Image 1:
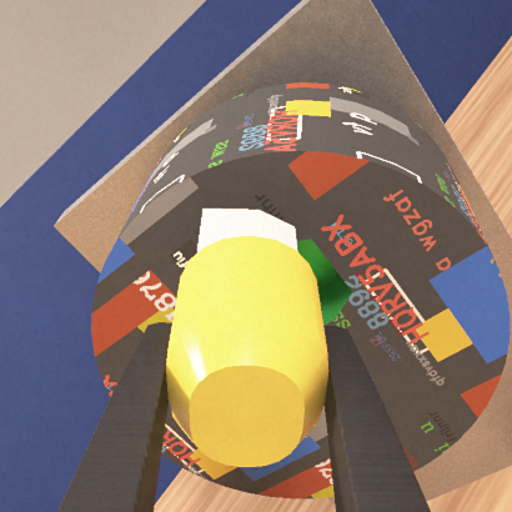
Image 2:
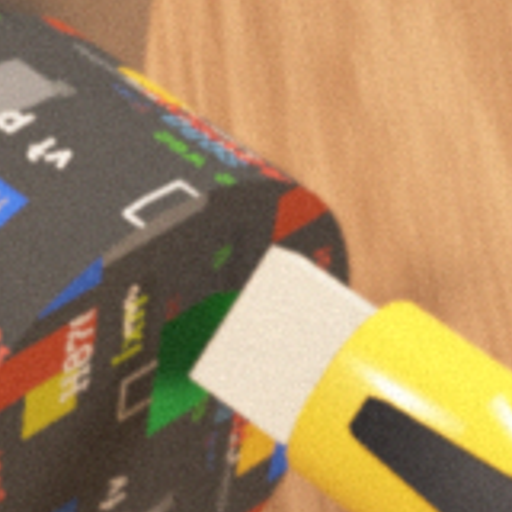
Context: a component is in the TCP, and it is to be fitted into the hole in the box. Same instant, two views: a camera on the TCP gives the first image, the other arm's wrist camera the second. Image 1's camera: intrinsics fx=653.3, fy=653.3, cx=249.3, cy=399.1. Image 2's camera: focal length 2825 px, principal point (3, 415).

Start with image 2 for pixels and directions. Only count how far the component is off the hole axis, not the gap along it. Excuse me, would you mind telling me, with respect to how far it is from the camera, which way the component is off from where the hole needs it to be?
Too near the camera

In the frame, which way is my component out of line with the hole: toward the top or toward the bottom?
top

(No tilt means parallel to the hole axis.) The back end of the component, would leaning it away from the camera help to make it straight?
No

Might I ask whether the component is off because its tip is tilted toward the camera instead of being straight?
Yes

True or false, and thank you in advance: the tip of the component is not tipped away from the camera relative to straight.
True

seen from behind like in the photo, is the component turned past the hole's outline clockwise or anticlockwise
clockwise
